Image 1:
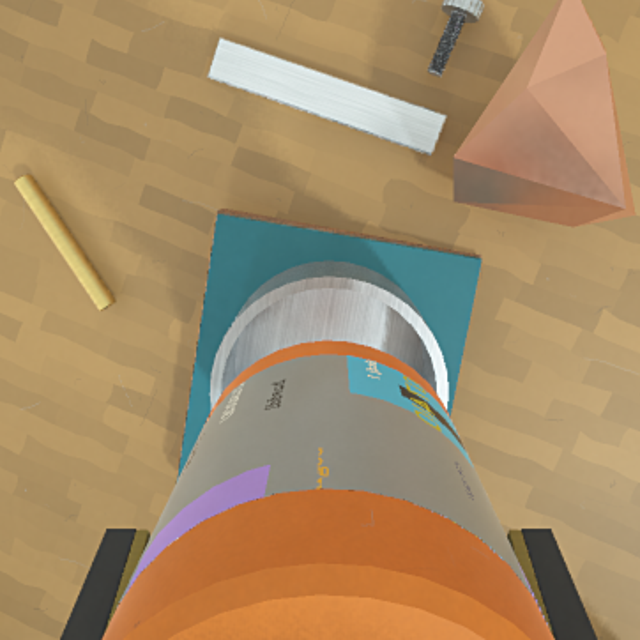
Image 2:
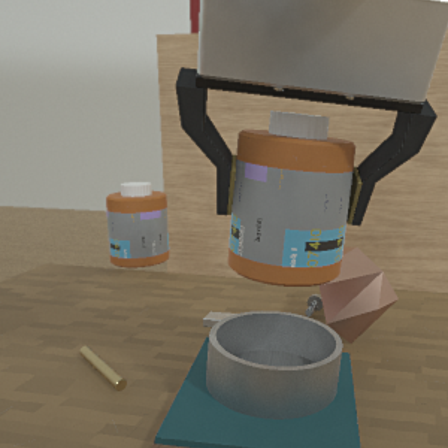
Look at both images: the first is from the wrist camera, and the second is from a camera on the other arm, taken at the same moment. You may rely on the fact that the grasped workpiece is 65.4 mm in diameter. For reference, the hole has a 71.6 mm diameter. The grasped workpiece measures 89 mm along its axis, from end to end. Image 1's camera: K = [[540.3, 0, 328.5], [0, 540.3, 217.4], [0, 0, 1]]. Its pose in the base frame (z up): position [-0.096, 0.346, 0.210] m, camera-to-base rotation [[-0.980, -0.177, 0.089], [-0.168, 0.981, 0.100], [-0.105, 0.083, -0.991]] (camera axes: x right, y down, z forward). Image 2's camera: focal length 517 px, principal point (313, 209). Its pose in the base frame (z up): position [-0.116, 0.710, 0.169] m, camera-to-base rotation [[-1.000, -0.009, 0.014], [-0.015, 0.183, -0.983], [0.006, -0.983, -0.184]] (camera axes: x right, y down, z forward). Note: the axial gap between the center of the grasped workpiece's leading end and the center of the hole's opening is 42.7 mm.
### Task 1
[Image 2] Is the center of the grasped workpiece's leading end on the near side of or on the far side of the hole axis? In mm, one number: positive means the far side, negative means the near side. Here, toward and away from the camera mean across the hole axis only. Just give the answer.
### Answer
1

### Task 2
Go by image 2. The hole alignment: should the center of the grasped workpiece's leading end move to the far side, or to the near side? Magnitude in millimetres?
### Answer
near side, 1 mm
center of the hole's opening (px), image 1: (329, 393)
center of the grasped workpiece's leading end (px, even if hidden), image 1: (329, 463)
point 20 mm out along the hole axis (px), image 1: (329, 422)
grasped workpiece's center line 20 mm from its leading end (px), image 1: (329, 514)
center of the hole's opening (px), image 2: (276, 337)
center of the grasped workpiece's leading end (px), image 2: (284, 268)
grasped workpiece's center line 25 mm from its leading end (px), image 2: (288, 226)
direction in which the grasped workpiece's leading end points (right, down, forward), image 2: [-0.11, 0.98, 0.19]
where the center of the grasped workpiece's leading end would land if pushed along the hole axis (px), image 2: (276, 336)
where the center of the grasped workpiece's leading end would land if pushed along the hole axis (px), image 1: (329, 392)
